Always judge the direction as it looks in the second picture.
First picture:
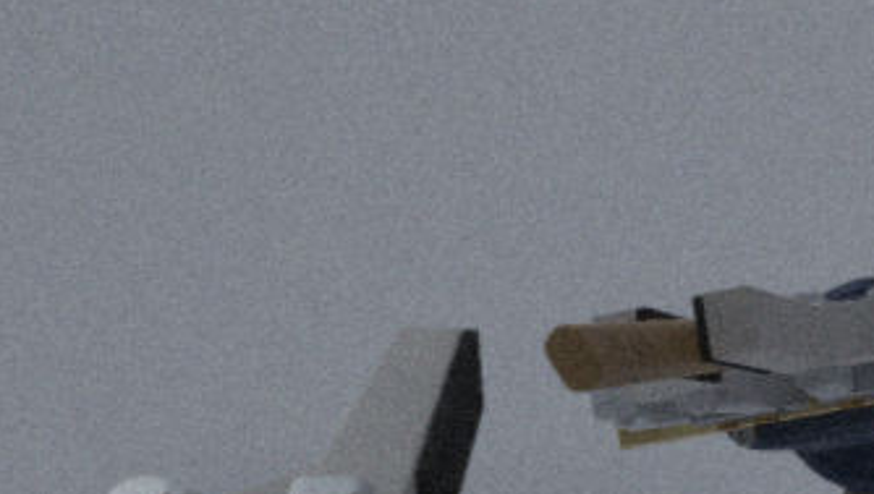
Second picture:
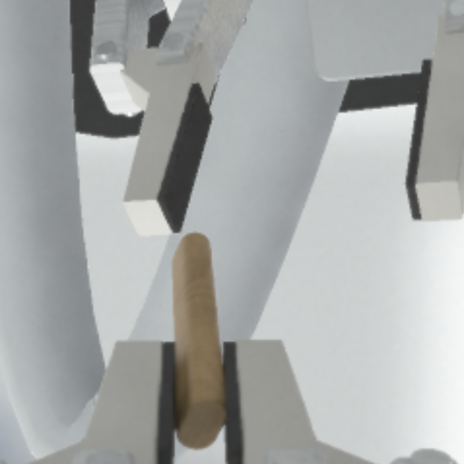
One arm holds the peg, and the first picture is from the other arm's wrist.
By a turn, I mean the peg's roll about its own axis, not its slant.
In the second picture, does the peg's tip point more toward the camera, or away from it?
Away
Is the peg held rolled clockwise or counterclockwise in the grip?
Clockwise
